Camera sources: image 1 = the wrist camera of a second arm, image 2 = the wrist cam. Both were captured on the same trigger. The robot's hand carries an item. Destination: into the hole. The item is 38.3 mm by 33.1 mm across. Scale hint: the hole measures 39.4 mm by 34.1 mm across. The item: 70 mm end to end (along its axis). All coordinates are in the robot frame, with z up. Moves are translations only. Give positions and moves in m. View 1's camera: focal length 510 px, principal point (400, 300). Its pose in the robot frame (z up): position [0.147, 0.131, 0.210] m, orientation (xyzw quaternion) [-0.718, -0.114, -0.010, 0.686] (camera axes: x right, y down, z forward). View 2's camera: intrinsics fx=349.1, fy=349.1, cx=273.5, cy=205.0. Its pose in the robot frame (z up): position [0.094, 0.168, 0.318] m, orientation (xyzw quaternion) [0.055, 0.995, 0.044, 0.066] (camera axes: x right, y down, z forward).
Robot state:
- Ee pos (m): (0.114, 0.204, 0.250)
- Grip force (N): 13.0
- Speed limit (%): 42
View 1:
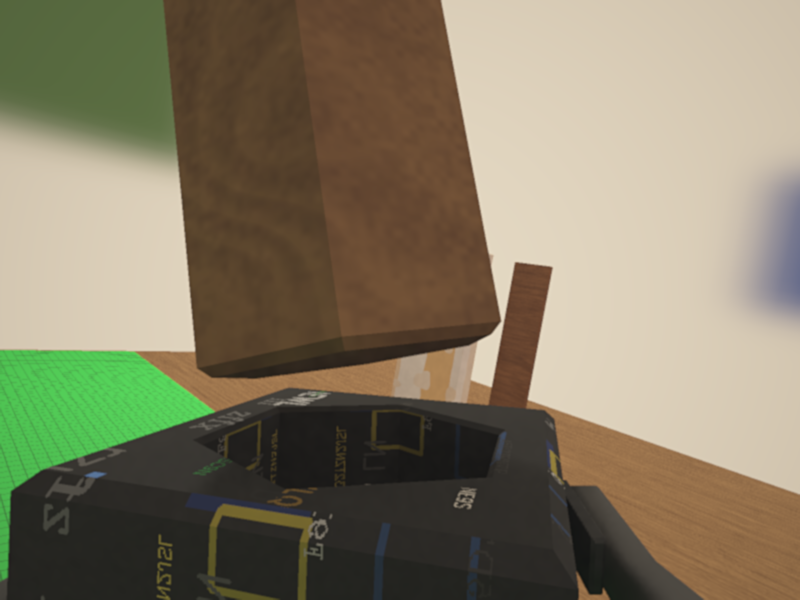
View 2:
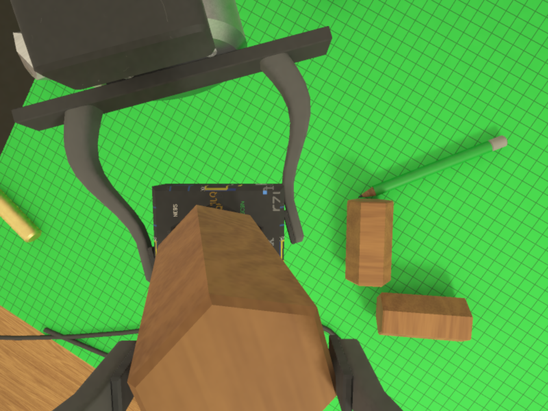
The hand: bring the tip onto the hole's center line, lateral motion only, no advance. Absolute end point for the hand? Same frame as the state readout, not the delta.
(0.114, 0.206, 0.250)
